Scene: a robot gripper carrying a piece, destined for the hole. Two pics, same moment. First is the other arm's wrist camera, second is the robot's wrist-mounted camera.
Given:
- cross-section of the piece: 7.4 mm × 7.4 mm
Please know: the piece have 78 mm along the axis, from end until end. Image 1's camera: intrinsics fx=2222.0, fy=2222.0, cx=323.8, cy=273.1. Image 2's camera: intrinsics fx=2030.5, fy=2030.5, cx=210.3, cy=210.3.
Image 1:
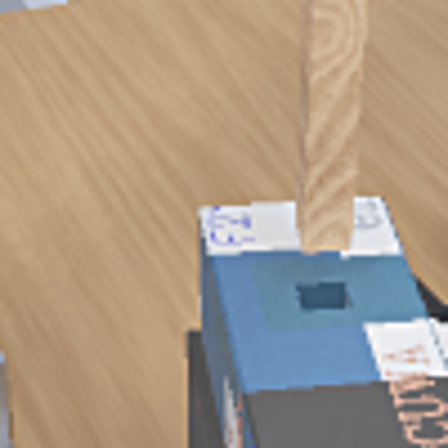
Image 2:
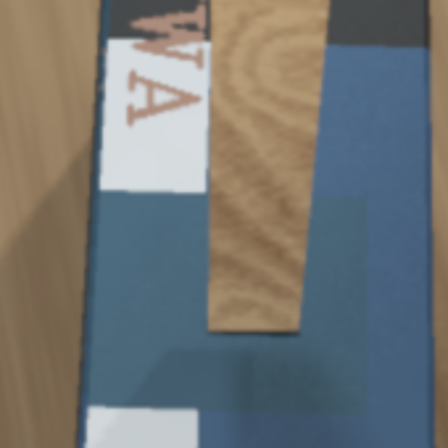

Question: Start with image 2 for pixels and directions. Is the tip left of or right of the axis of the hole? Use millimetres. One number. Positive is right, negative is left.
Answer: -0.1

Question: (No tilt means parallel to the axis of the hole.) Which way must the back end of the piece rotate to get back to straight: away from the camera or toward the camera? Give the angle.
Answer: Toward the camera, 8°

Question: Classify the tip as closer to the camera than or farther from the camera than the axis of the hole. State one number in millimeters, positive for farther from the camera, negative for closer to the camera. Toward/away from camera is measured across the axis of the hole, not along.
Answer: -3.0

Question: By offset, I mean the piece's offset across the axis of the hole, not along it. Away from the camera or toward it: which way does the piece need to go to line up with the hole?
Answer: away
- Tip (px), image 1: [323, 238]
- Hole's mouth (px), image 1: [324, 295]
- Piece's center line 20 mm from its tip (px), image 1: [328, 129]
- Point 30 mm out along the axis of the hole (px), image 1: [326, 117]
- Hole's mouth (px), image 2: [255, 292]
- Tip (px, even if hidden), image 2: [253, 293]
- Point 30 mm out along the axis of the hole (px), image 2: [264, 155]
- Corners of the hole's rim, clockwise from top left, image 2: [212, 249], [300, 251], [298, 335], [209, 332]
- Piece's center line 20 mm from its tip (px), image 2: [259, 168]
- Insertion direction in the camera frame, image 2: [0.00, 0.37, 0.93]
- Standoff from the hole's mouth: 8.2 mm
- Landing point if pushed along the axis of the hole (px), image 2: [251, 324]
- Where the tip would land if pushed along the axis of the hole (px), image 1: [322, 284]
